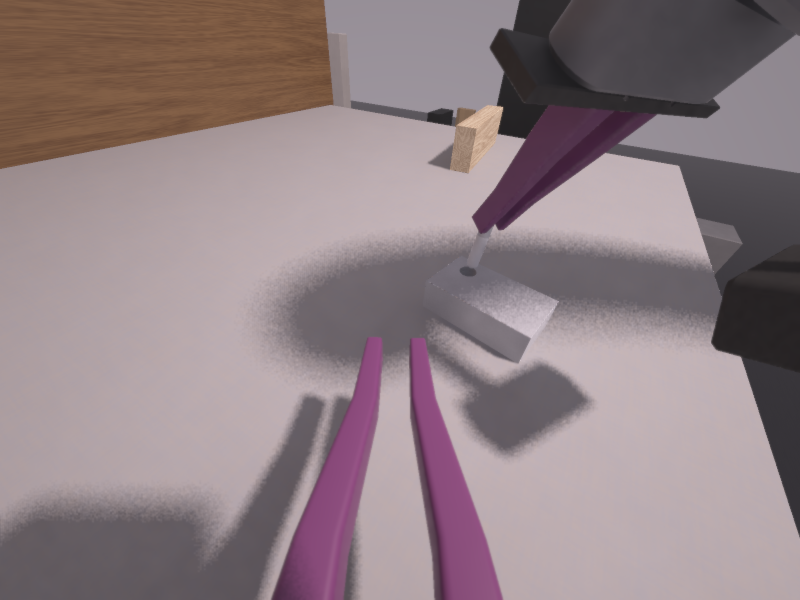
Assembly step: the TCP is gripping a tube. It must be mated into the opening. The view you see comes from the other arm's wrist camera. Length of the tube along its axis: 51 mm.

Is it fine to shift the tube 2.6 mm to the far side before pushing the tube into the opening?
No. That move goes the wrong way. Swing the tube's upper end 7.0 degrees left and 8.4 degrees to the near side, pivoting on its bottom. Shift the tube 2.6 mm to the near side. Then slide it straight in.
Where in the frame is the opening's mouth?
[468, 271]
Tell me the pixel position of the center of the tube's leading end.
[470, 267]
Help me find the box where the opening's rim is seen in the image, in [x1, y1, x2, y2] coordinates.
[459, 266, 476, 276]
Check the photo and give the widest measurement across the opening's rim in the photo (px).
17 px
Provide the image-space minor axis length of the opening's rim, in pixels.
10 px
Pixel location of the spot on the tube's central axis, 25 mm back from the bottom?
[483, 235]
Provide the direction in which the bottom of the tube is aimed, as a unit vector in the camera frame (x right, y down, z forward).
[-0.20, 0.79, 0.57]
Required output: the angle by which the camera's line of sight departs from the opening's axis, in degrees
55.3 degrees
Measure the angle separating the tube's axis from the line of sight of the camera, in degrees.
64.7 degrees
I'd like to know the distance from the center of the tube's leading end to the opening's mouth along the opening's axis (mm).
1.9 mm
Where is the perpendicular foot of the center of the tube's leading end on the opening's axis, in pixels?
[468, 269]
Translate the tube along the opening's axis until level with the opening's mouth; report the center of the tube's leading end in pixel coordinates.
[470, 269]
